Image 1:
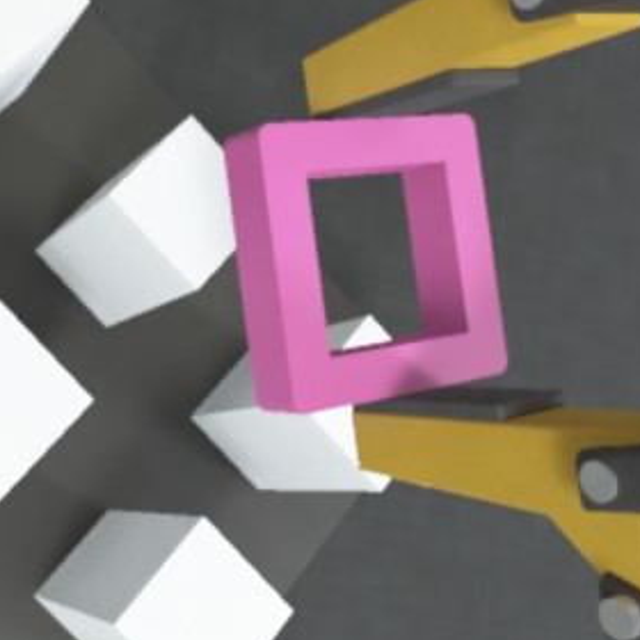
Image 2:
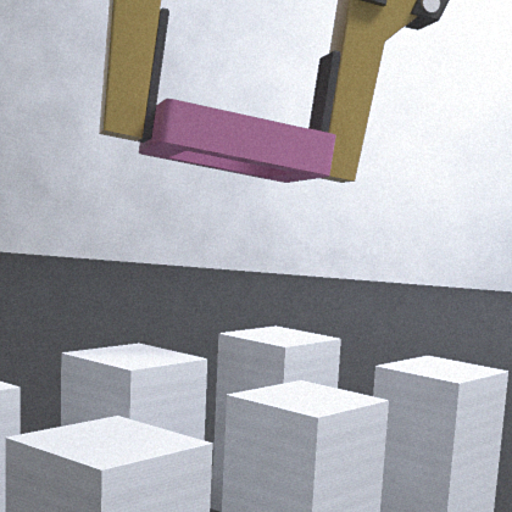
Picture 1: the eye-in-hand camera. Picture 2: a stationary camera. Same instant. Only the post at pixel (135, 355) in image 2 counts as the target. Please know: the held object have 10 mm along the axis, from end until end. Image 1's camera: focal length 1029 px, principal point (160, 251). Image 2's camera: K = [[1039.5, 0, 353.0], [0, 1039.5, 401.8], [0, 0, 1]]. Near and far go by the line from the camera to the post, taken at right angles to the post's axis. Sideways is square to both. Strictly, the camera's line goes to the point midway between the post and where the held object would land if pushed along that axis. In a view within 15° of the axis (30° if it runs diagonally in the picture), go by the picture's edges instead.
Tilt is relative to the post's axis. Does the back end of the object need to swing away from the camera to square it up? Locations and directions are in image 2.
No
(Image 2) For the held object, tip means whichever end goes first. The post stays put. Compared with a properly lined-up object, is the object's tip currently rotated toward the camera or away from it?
The tip is rotated 6° toward the camera.
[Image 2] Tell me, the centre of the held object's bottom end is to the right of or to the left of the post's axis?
right
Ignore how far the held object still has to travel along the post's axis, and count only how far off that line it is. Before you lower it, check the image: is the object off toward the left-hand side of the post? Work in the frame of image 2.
No
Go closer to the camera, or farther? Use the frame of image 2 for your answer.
Closer.
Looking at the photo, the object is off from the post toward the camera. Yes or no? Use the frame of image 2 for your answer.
No
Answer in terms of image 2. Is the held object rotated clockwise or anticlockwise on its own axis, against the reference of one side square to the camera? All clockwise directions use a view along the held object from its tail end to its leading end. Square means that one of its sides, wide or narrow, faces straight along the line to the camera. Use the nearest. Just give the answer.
anticlockwise
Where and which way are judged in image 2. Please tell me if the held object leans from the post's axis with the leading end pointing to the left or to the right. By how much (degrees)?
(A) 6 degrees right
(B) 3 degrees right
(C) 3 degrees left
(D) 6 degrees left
D
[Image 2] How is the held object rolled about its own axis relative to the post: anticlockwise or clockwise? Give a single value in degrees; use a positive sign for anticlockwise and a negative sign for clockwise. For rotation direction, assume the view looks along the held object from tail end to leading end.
-35
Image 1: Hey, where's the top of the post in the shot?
(194, 201)
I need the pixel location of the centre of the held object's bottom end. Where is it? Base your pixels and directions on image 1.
(348, 260)
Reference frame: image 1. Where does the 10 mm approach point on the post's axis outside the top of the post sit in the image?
(215, 188)
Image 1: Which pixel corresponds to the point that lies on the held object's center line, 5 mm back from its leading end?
(368, 258)
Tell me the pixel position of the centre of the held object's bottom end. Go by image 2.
(229, 164)
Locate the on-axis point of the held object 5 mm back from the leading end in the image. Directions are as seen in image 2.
(232, 144)
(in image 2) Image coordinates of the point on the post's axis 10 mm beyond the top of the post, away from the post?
(136, 316)
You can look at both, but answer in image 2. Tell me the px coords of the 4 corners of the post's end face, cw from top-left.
(61, 352), (138, 343), (207, 358), (131, 370)
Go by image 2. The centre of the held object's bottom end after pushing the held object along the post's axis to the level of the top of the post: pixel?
(221, 356)
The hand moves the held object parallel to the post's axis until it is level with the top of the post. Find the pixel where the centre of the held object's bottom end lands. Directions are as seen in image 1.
(215, 308)
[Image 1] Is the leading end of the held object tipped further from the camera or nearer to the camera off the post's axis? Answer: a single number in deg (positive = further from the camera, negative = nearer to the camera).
-2
